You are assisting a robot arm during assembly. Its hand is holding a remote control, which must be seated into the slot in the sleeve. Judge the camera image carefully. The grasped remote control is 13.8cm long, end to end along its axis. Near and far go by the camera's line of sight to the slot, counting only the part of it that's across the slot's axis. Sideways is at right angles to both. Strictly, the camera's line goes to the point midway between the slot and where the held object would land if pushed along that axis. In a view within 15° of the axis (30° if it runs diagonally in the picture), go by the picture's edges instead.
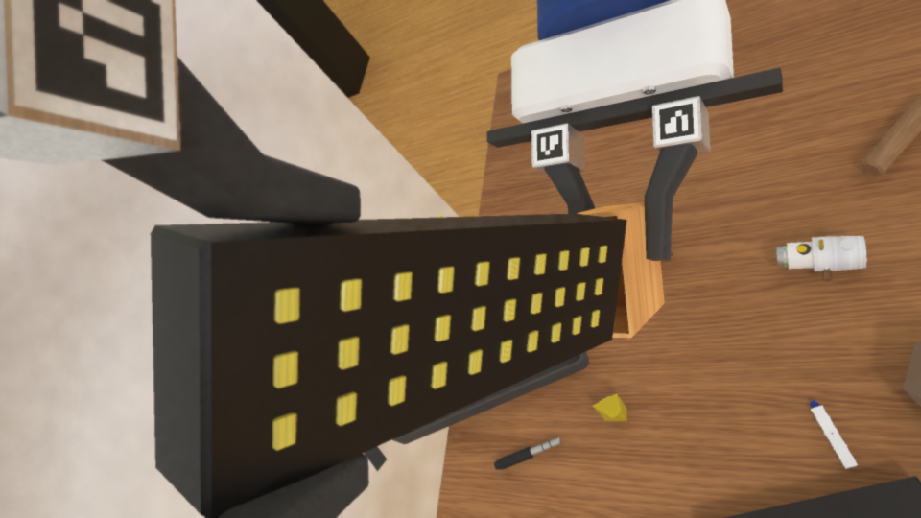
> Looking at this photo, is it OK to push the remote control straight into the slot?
Not yet. Tilt the remote control's tail end 8° down in the image and 4° closer to the camera, pivoting on its leading end. Turn it 11° counterclockwise, as seen from its tail end. Shift the remote control 4 mm farther from the camera. Then push it straight in.

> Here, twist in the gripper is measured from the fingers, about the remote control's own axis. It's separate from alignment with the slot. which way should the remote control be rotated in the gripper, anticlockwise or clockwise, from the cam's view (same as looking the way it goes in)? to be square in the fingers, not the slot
anticlockwise

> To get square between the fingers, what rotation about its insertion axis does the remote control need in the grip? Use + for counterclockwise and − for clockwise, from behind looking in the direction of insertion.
10°

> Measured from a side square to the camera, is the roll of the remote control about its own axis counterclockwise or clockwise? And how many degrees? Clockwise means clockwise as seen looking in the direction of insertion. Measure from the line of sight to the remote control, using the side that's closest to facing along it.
clockwise, 22°
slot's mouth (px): [595, 276]
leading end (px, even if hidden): [595, 275]
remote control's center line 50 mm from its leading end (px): [512, 293]

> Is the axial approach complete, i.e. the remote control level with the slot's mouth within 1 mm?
no
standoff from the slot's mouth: 9 mm
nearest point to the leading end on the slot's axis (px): [587, 281]
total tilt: 9°
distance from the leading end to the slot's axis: 4 mm
